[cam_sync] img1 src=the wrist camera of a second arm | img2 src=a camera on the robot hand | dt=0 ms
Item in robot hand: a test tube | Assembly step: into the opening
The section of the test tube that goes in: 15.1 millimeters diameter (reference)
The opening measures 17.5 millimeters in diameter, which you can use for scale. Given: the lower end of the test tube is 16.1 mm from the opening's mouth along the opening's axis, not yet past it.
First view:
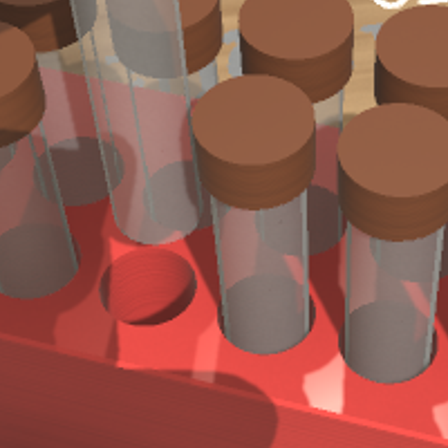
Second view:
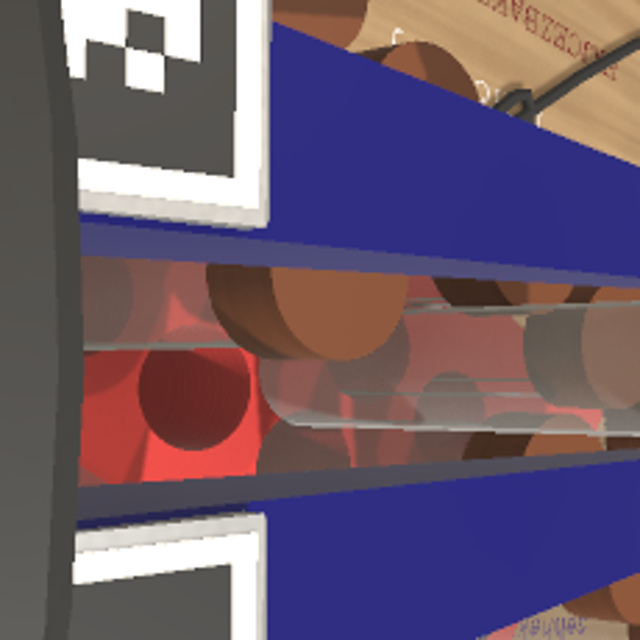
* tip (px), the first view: [159, 213]
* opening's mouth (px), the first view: [148, 286]
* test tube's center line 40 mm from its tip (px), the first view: [131, 42]
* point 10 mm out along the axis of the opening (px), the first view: [141, 252]
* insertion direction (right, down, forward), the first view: [-0.01, 0.60, 0.80]
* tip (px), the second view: [301, 369]
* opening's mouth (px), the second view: [197, 387]
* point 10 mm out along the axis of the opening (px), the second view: [244, 388]
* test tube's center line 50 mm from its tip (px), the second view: [598, 368]
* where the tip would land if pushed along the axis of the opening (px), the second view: [224, 370]
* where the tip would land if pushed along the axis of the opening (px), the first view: [168, 269]
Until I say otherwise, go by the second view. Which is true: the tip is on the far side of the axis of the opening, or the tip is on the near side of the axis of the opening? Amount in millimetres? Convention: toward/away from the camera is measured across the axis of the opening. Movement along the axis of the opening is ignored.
far side, 4.3 mm
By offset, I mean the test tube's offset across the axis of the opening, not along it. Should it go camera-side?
Yes.
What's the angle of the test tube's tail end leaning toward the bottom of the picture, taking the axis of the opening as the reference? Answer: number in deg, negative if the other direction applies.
0
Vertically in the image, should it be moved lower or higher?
Lower
